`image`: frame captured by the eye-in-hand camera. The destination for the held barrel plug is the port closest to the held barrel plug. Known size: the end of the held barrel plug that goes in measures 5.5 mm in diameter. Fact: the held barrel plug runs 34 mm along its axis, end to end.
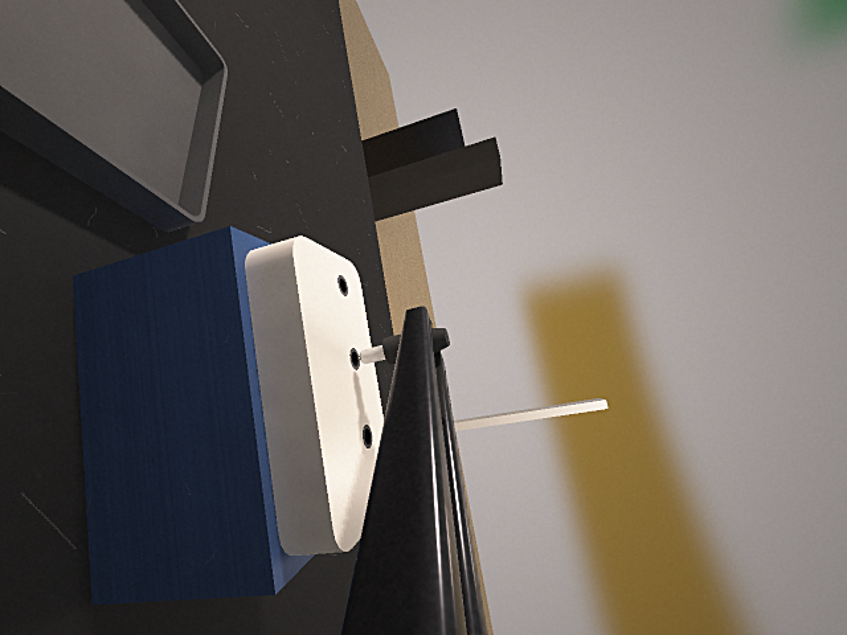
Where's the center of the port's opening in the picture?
[354, 358]
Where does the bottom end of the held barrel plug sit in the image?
[361, 357]
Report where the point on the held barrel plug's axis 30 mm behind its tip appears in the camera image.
[436, 339]
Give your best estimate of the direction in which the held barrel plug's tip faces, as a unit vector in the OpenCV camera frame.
[-0.94, 0.24, 0.24]
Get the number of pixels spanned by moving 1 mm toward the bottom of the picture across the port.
2.6
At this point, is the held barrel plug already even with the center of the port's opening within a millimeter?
no
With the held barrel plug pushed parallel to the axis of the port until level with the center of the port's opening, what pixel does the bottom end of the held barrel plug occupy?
[352, 359]
